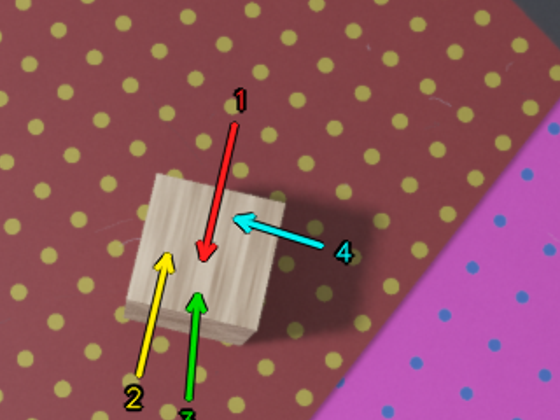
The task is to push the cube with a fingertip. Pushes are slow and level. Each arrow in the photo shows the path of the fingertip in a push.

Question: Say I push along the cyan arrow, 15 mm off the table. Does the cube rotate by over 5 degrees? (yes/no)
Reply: yes
